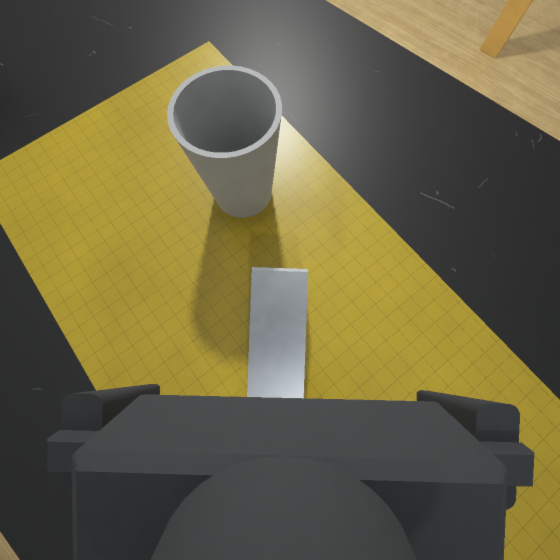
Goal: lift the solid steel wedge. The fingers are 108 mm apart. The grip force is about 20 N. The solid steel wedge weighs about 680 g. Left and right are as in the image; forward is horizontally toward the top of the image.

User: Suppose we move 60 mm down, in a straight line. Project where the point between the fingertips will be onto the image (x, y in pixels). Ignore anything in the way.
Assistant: (287, 390)

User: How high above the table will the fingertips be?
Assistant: 38 mm

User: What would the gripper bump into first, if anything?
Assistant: Nothing

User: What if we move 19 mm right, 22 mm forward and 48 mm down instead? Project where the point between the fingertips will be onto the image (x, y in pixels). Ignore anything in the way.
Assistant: (318, 350)

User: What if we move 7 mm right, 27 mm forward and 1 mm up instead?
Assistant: (303, 328)
